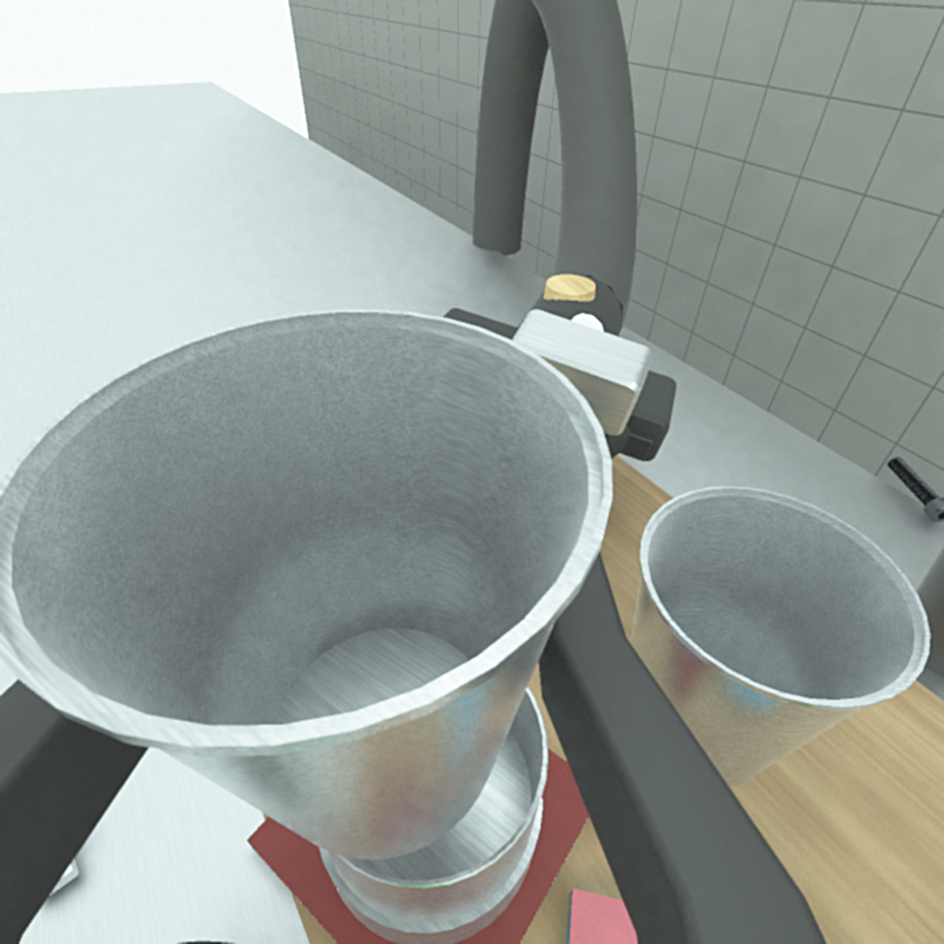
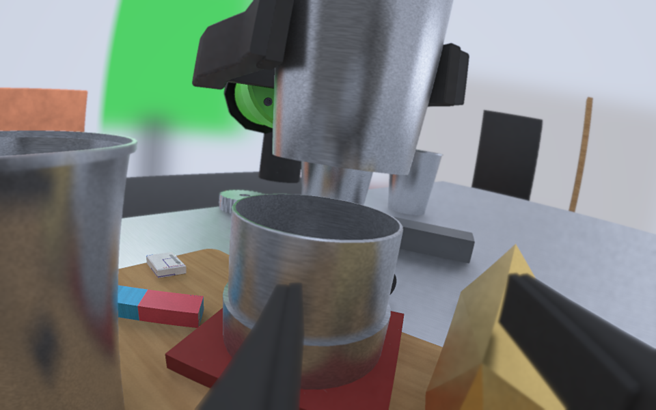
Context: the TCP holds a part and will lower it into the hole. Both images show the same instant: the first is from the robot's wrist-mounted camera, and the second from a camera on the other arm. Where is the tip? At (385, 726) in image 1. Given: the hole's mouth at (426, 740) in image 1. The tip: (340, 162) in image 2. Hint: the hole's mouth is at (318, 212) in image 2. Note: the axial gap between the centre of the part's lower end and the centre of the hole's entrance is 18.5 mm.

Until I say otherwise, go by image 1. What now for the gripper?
Move the part 9 mm right and 3 mm away from the camera. Then push it straight in.

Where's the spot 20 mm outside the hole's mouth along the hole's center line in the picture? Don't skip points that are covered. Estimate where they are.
(423, 702)

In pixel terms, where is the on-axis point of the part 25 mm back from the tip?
(372, 673)

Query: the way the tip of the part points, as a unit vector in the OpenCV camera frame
[0.00, 0.73, 0.68]

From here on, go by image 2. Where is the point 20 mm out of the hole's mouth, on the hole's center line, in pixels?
(325, 158)

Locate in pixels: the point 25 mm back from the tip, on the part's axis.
(350, 98)

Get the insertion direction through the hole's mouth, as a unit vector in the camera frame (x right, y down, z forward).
[-0.13, 0.97, 0.20]

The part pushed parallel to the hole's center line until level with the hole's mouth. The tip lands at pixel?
(334, 209)

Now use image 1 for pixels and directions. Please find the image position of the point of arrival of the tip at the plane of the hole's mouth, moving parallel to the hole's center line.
(391, 759)

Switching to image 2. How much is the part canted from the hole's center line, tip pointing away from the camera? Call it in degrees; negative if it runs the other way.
-2

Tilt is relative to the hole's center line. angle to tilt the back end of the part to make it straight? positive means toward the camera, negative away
+2°
